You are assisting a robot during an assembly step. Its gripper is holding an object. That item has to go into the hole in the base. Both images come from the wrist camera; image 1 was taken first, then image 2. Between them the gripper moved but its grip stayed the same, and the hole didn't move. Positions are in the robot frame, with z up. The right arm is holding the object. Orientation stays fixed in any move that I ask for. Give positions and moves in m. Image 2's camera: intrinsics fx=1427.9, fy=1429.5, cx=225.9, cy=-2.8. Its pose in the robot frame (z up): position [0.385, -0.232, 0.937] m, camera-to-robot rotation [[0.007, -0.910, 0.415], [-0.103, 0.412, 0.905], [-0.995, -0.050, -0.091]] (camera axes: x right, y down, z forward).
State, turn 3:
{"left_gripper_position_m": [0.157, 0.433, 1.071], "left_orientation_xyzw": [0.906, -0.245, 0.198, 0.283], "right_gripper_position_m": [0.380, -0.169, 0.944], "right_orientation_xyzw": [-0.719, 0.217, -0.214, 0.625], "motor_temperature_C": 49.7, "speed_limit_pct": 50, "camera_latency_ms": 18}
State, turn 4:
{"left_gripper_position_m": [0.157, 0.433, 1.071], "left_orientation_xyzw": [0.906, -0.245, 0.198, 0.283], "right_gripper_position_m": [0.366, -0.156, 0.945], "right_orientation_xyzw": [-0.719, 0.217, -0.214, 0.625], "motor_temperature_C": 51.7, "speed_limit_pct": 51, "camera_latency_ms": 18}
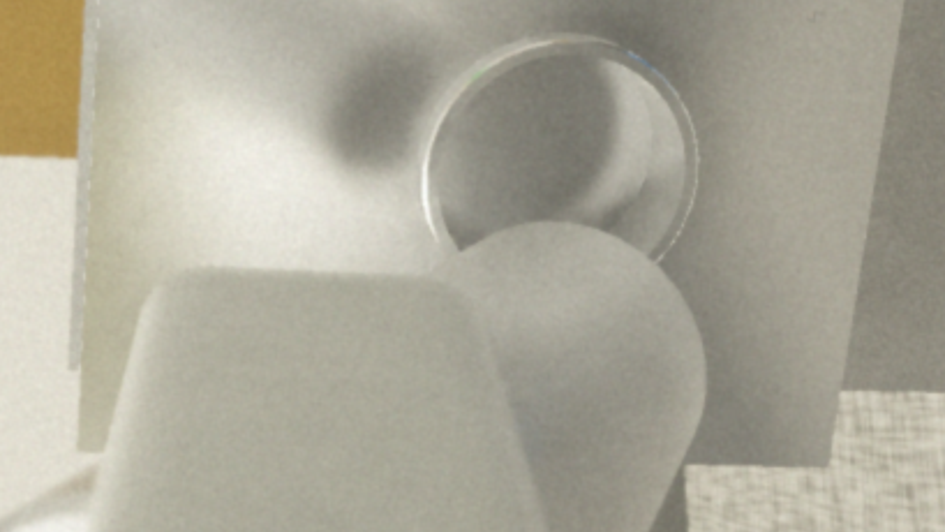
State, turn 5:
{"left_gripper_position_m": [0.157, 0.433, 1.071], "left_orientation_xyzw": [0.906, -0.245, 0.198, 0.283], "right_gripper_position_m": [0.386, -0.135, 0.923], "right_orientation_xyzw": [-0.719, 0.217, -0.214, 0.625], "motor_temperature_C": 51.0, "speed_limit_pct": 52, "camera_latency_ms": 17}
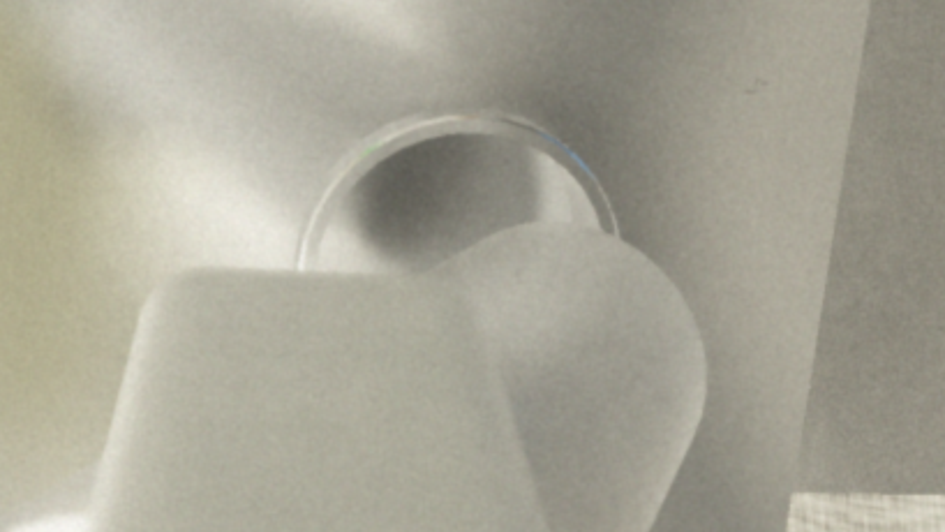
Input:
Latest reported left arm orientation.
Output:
[0.906, -0.245, 0.198, 0.283]

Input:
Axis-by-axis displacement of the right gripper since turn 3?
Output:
[0.006, 0.034, -0.021]

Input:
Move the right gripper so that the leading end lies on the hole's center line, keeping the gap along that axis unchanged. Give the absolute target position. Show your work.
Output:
Now at [0.386, -0.135, 0.923]
Move by [0.002, -0.001, 0.007]
x: 0.386 + 0.002 = 0.388
y: -0.135 - 0.001 = -0.136
z: 0.923 + 0.007 = 0.930
Answer: [0.388, -0.136, 0.930]
